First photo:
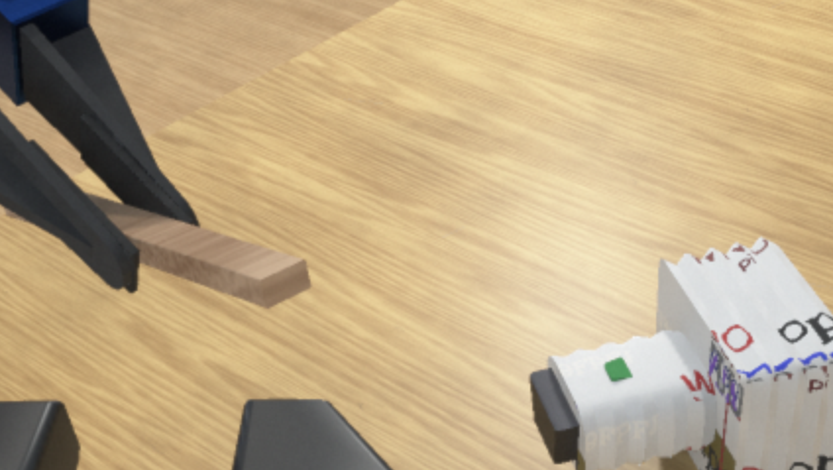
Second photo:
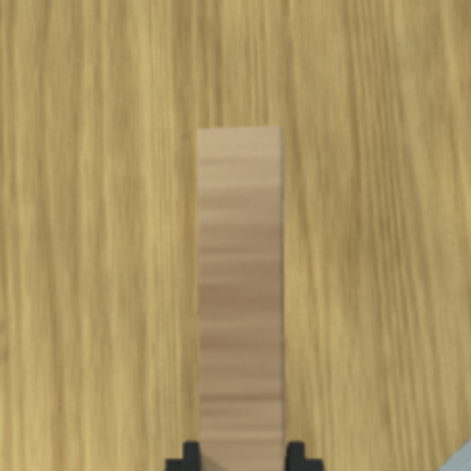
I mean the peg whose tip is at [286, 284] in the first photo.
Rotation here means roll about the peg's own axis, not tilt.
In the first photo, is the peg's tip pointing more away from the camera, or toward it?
Toward

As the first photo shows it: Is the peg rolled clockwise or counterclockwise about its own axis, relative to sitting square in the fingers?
Clockwise

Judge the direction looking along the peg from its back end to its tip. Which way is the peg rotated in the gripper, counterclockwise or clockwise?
Counterclockwise
